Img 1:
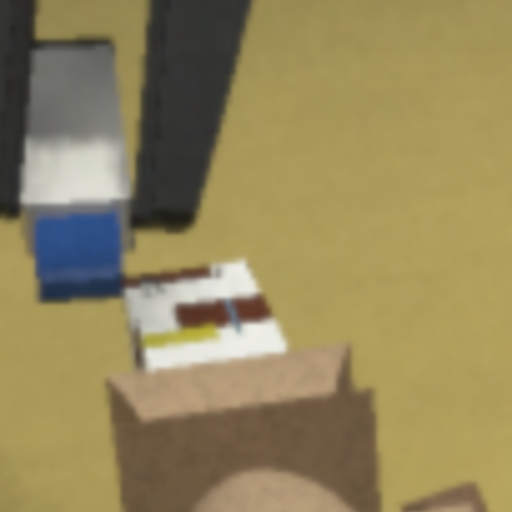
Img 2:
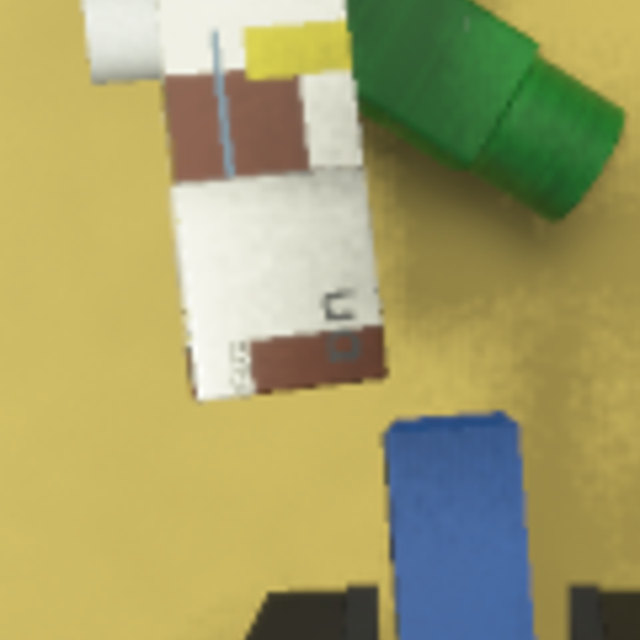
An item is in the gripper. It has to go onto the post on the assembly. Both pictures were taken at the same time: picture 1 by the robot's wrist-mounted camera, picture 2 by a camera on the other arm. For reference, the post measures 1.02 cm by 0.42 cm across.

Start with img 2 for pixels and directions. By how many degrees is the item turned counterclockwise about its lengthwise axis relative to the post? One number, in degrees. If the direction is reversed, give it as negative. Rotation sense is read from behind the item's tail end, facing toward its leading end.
3
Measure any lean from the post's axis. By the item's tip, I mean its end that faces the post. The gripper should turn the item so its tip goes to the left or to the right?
So the tip goes to the left.
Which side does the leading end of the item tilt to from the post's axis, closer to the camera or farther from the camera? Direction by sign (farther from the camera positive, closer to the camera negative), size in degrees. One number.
2
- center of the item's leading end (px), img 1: (187, 303)
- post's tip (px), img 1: (81, 288)
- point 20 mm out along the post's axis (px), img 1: (84, 361)
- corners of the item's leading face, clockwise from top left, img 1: (119, 276), (246, 260), (253, 328), (128, 345)
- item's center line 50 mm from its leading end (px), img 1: (250, 500)
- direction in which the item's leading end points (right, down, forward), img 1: [-0.18, -0.39, 0.91]
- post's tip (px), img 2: (448, 415)
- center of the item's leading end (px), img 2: (288, 390)
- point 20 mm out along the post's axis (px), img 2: (430, 157)
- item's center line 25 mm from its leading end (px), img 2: (251, 69)
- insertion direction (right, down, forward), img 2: [0.07, 1.00, -0.06]
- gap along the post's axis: 2.8 mm
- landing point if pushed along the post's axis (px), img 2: (290, 426)
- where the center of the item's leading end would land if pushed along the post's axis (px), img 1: (185, 293)
